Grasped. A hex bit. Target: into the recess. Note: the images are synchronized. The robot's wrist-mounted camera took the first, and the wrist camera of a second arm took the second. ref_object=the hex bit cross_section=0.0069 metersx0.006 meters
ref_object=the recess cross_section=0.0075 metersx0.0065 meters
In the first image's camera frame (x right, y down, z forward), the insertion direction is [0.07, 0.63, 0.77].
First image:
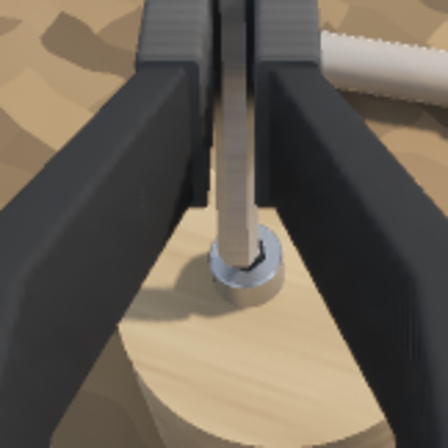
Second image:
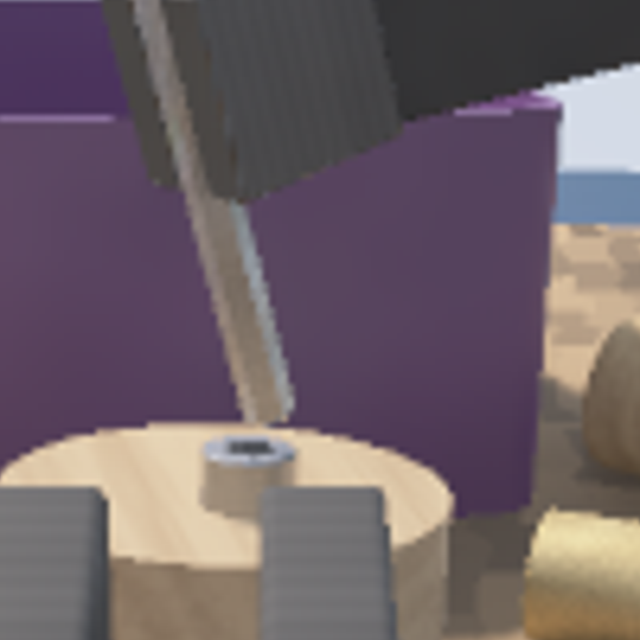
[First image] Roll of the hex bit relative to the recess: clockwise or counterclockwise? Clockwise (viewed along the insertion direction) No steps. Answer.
counterclockwise
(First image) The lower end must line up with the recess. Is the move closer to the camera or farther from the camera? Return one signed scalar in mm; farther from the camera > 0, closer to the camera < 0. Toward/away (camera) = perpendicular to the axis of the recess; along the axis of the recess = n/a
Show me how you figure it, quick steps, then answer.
The first image: lower end at (238, 255), recess at (245, 253)
The second image: lower end at (270, 416), recess at (249, 448)
Let g be the gap along the axis, d the offset away from the first image's camera, and s the offset to the right in the first image
s ≈ -1.2 mm
In the first image it looks -0.2 mm out along the axis: 0.48 g + 0.88 d + 0.01 s = -0.2
In the second image it looks 4.2 mm out along the axis: 0.96 g - 0.2 d + 0.21 s = 4.2
Solving: g = 4.1 mm, d = -2.5 mm
Answer: 2.5
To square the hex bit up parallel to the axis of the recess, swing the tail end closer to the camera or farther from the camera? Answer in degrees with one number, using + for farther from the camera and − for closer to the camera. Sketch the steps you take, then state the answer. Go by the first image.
If it were straight, the hex bit would be seen about 29° from end-on
It's seen about 44° from end-on
Its tail end leans 44 - 29 = 15° farther from the camera, so its lower end points closer to the camera
Answer: -15
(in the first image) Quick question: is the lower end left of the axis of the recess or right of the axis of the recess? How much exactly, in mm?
left, 1.2 mm
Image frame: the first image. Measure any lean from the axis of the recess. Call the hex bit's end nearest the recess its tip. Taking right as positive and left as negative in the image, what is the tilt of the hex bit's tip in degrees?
-7°
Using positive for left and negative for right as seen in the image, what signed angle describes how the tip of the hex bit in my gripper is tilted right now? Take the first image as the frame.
7°
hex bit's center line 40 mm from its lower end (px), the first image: (234, 63)
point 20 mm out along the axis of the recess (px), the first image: (234, 192)
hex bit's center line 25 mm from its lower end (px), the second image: (224, 237)
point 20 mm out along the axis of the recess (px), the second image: (254, 298)
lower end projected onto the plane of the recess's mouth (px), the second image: (269, 447)
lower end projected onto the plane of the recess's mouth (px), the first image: (240, 267)
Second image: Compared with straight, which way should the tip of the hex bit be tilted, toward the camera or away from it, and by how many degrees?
Toward the camera, 6°
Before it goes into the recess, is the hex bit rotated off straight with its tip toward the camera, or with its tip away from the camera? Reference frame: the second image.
It's rotated with its tip away from the camera.
